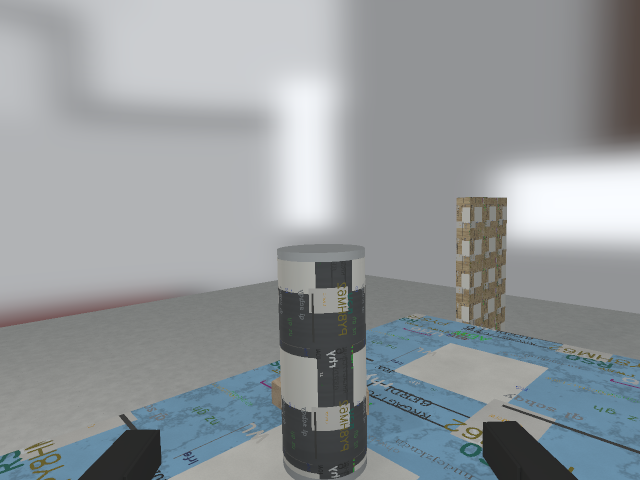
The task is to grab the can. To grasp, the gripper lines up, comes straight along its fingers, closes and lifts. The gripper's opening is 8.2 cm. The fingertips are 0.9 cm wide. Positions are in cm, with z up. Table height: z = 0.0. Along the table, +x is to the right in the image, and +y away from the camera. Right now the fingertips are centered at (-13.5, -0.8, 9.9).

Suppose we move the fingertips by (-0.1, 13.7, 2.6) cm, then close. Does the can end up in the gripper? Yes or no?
Yes

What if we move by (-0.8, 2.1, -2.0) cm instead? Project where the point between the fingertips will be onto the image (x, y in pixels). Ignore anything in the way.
(296, 465)

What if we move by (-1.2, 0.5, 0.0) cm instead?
(277, 432)
